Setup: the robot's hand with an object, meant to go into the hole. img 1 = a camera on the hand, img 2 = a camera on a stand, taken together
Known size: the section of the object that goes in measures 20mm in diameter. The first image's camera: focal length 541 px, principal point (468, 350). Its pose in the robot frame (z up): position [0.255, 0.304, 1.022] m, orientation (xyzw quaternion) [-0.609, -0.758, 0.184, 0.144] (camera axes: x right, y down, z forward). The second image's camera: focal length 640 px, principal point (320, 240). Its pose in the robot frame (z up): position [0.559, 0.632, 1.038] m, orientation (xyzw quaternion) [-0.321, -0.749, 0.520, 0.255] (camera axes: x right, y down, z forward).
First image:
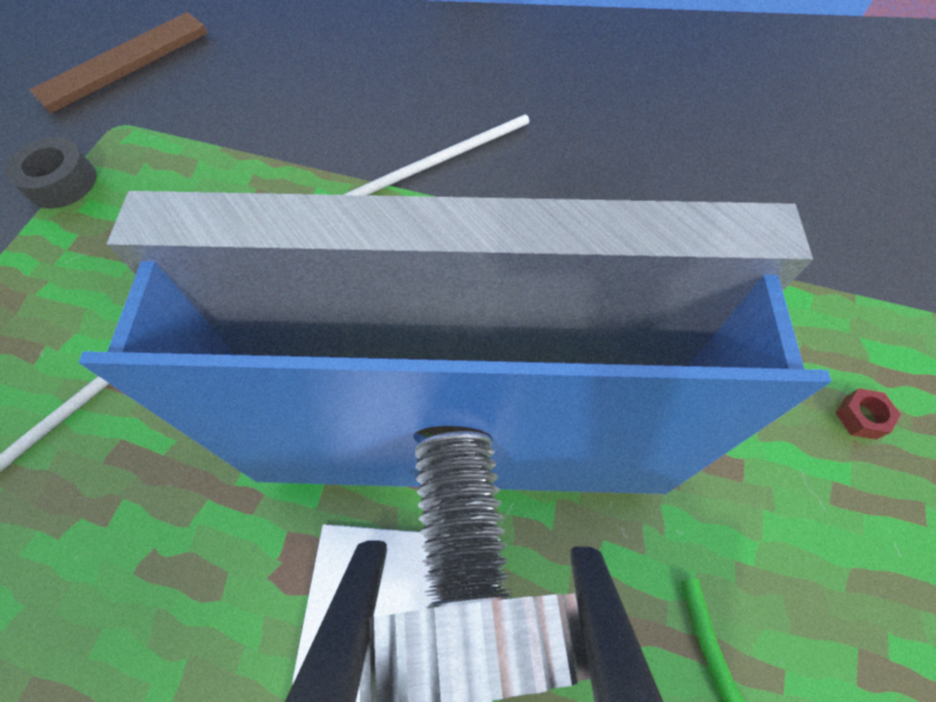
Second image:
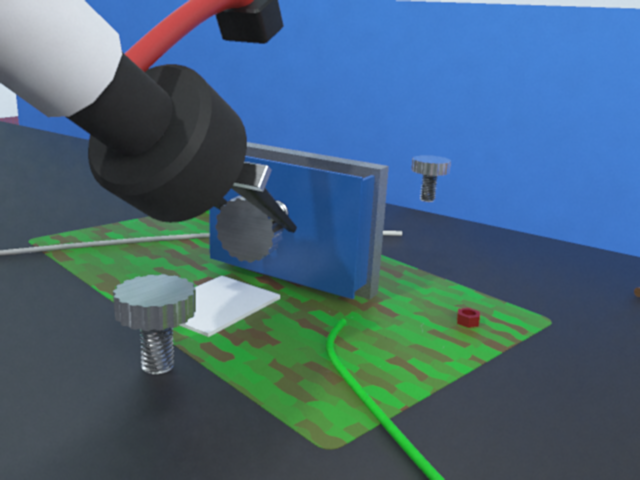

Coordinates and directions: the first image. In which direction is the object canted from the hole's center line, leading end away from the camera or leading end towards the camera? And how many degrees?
0°
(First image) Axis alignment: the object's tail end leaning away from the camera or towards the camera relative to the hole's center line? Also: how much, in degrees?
0°
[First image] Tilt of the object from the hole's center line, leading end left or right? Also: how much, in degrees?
left, 8°
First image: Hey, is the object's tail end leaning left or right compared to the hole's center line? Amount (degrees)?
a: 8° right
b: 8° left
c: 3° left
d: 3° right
a
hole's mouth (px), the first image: (452, 438)
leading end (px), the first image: (453, 443)
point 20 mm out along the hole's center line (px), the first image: (449, 520)
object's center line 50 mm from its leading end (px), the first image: (476, 673)
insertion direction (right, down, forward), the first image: [0.03, -0.89, 0.45]
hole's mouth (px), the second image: (277, 213)
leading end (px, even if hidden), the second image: (277, 212)
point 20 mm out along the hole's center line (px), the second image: (263, 219)
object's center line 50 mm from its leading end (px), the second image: (246, 229)
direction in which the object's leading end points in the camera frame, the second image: [0.39, -0.28, 0.88]
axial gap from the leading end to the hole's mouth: 1.4 mm
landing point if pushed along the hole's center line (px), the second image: (278, 212)
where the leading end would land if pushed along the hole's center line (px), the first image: (453, 437)
